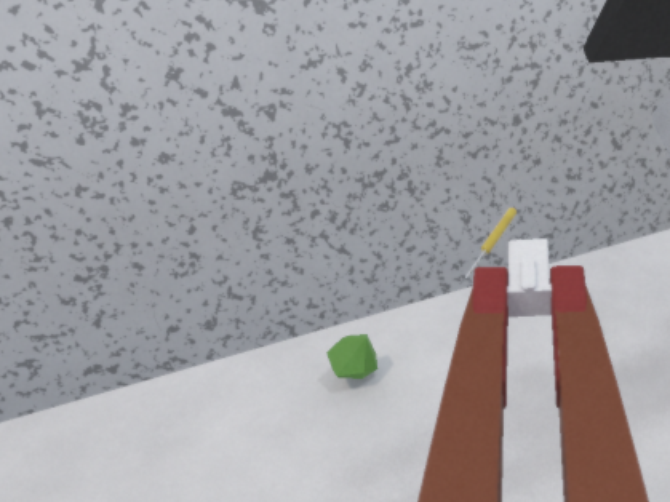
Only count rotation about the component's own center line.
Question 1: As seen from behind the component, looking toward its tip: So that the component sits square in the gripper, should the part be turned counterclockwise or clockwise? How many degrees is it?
2° clockwise
